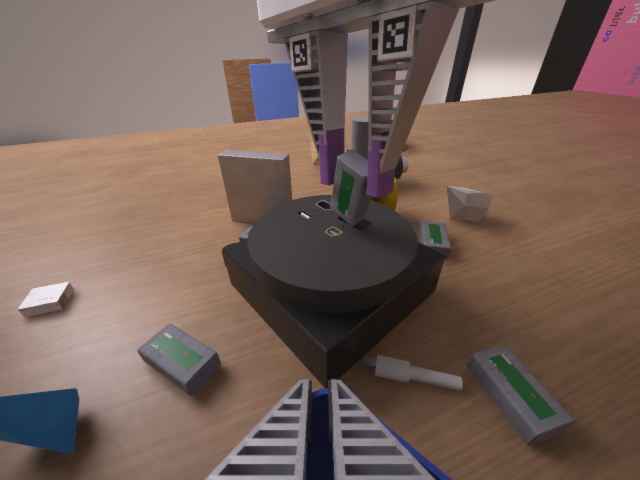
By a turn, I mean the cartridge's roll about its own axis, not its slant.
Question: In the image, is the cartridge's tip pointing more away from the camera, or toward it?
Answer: away
